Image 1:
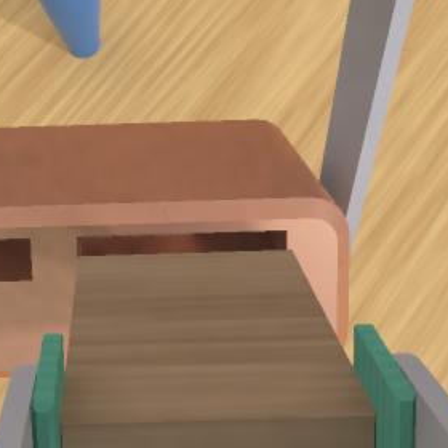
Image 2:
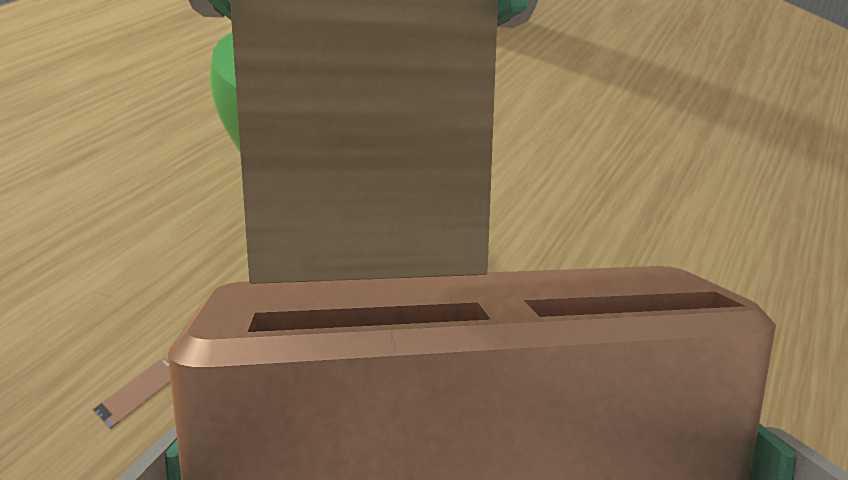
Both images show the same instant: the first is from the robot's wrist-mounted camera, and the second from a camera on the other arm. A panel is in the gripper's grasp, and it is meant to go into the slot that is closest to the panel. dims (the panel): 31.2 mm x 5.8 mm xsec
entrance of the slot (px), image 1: (182, 254)
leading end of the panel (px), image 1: (185, 271)
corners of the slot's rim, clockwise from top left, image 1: (76, 236), (287, 230), (287, 272), (78, 279)
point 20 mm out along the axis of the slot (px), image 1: (193, 314)
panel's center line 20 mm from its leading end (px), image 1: (198, 337)
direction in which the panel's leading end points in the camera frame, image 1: [0.00, -0.17, 0.98]
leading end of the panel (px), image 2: (371, 273)
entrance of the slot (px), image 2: (371, 316)
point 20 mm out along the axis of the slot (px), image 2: (369, 172)
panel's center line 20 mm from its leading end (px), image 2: (369, 123)
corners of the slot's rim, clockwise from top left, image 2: (254, 312), (478, 302), (490, 319), (247, 332)
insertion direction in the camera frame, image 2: [-0.01, 0.97, 0.23]
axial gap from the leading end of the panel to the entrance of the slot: 6.2 mm
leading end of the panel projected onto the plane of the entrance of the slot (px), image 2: (371, 316)
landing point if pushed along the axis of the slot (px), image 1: (182, 254)
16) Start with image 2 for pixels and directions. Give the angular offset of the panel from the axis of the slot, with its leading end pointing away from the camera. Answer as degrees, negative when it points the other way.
0
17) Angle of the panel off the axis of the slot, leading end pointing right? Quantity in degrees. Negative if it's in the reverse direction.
0
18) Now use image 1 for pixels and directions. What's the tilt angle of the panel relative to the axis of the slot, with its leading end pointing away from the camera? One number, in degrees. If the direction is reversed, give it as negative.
0
